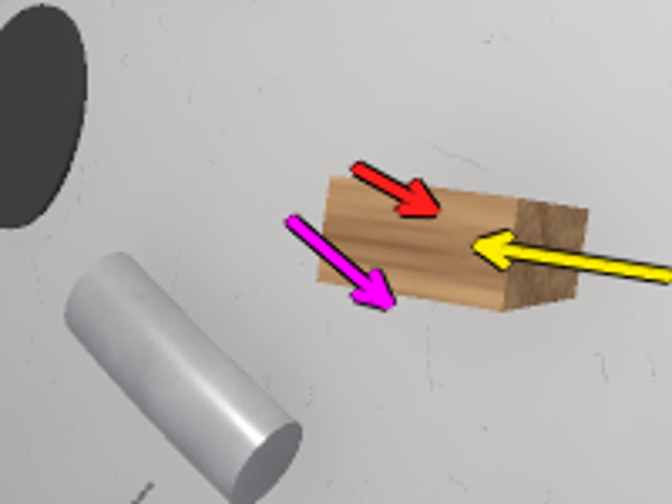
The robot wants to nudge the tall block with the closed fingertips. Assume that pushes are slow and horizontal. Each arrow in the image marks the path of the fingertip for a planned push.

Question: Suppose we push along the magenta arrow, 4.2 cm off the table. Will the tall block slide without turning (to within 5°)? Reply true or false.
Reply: false
